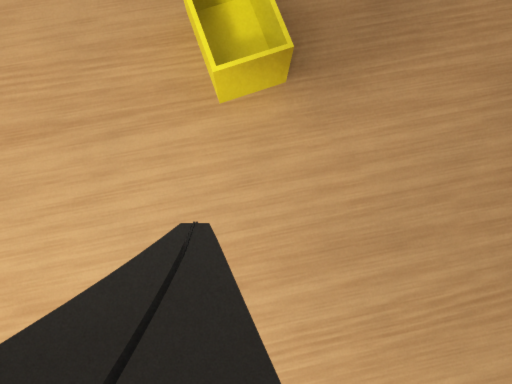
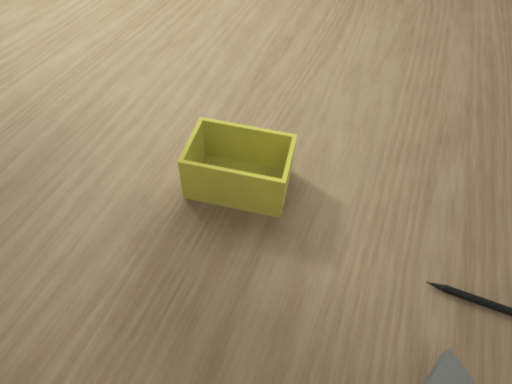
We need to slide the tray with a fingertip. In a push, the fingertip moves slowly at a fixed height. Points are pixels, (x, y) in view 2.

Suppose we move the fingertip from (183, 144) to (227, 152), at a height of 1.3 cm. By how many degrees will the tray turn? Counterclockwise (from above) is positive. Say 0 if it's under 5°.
-18

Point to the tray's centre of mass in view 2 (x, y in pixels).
(239, 169)
